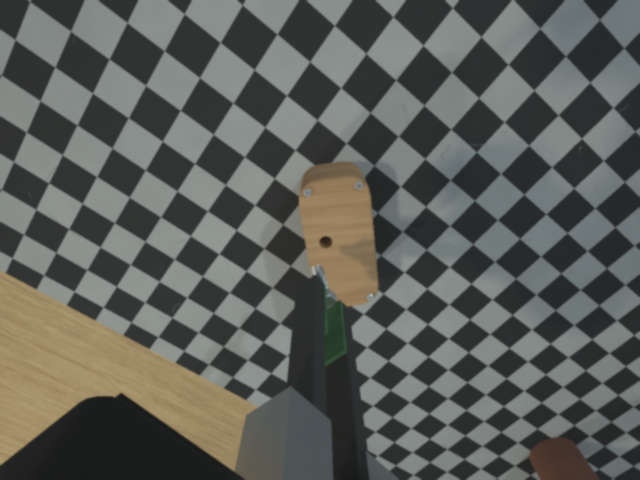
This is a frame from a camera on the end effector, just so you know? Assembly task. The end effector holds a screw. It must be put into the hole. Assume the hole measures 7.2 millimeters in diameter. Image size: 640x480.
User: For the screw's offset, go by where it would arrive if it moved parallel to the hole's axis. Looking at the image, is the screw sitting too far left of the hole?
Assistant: Yes
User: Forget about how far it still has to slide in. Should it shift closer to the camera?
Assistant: Yes
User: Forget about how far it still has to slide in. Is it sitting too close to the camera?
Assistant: No
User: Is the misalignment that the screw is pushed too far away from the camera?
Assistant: Yes
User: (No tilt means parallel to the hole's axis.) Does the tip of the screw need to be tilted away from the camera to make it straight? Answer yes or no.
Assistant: yes
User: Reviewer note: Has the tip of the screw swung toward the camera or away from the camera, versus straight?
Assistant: The tip has swung 16° toward the camera.
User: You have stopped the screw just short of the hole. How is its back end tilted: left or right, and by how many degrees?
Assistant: Right, 10°
